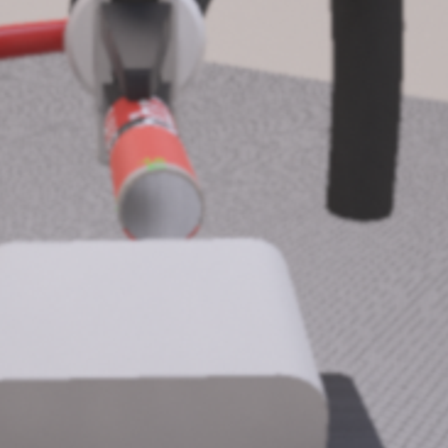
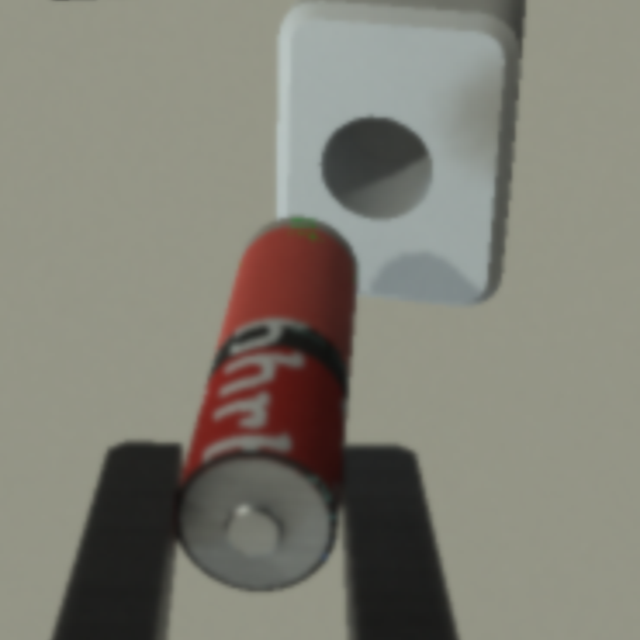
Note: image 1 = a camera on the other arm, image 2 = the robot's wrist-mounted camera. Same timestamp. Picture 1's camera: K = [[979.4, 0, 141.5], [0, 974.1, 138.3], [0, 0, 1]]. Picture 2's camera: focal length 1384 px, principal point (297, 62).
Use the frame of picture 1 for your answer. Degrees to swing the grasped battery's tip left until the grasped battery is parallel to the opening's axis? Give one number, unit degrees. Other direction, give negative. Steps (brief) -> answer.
Tip at (161, 210)
50 mm back along its center line: (138, 126)
If it were straight, that would be at (154, 102)
The difference has a component of 16.8 px left
At about 4.77 px/mm, that's 16.8 / 4.77 = 3.5 mm
Its rear end leans asin(3.5 / 50) = 4° that way, so its tip points right
Answer: +4
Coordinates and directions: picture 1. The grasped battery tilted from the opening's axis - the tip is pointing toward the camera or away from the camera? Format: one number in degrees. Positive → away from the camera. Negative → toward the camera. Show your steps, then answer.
Tip at (161, 210)
50 mm back along its center line: (138, 126)
If it were straight, that would be at (154, 102)
The difference has a component of 22.8 px away from the camera
At about 4.42 px/mm, that's 22.8 / 4.42 = 5.2 mm
Its rear end leans asin(5.2 / 50) = 6° that way, so its tip points toward the camera
Answer: -6
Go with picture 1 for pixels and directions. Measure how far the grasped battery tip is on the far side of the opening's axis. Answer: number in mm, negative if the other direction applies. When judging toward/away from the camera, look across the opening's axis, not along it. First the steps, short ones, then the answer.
Picture 1: tip at (161, 210), opening at (138, 318)
Picture 2: tip at (299, 270), opening at (376, 168)
Let g be the gap along the axis, d the offset away from picture 1's camera, and s the offset to the right in picture 1
s ≈ 4.1 mm
In picture 1 it looks 17.3 mm out along the axis: 0.55 g - 0.84 d + 0.02 s = 17.3
In picture 2 it looks -5.3 mm across the axis (right is positive): 0.98 d + 0.21 s = -5.3
Solving: g = 21.7 mm, d = -6.3 mm
Answer: -6.3
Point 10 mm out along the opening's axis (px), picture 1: (138, 282)
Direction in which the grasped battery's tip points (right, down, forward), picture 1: [0.08, 0.28, -0.96]
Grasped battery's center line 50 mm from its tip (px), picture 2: (254, 524)
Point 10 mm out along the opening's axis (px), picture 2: (366, 202)
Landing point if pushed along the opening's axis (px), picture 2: (328, 190)
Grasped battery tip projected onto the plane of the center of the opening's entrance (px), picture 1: (165, 280)
